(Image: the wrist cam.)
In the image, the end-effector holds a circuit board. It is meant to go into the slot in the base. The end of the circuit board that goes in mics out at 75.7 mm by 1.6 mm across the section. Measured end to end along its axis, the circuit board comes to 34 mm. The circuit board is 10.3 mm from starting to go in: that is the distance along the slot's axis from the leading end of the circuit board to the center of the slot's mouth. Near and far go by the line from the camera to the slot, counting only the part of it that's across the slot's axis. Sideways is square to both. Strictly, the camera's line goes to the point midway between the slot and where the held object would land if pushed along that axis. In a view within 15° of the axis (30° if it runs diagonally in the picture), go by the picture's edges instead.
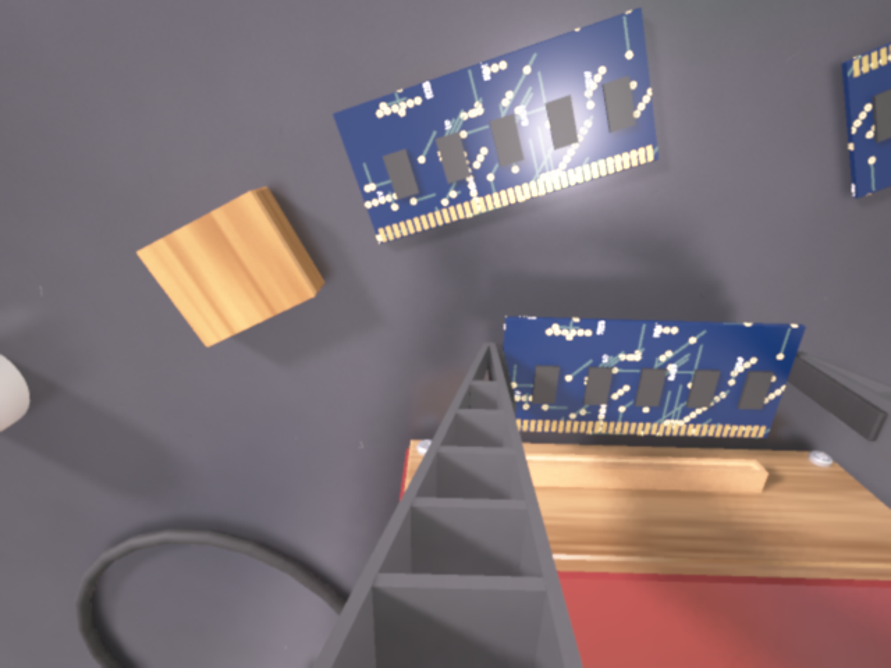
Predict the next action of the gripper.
It's lined up and straight, so guide it straight in.

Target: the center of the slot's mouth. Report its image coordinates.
[624, 462]

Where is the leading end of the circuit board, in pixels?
[630, 433]

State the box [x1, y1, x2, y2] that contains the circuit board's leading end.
[502, 428, 760, 438]

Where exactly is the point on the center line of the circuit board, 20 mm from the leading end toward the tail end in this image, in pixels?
[644, 370]

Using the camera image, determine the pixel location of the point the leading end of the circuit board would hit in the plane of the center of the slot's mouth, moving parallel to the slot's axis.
[624, 462]

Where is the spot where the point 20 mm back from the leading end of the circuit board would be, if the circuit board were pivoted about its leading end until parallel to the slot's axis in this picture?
[644, 370]

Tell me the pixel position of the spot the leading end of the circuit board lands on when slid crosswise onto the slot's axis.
[631, 433]
